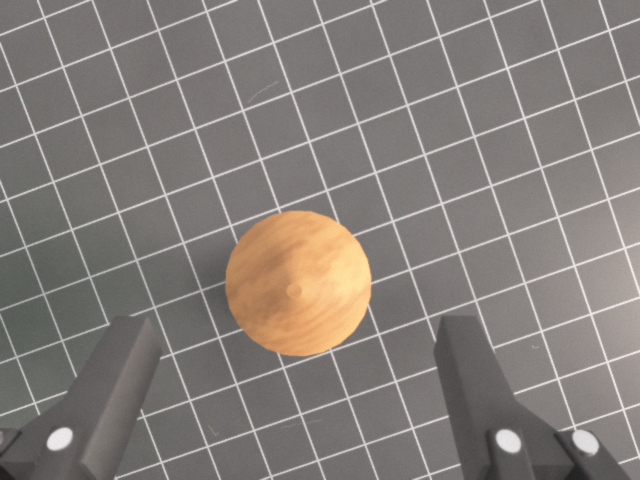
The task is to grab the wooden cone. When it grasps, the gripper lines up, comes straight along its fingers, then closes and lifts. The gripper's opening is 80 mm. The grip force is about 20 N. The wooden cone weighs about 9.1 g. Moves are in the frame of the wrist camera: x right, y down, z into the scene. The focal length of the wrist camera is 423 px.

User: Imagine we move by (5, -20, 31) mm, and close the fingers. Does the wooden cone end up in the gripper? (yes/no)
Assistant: no

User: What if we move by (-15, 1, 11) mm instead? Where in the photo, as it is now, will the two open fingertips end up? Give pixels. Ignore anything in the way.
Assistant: (122, 329) and (378, 329)

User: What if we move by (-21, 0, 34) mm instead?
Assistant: (133, 314) and (352, 314)

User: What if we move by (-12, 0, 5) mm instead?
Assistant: (122, 331) and (391, 331)

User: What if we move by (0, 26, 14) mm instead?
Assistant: (173, 406) and (424, 407)

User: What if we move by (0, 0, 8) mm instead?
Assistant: (166, 329) and (428, 329)

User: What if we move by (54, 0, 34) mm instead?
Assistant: (338, 314) and (559, 313)
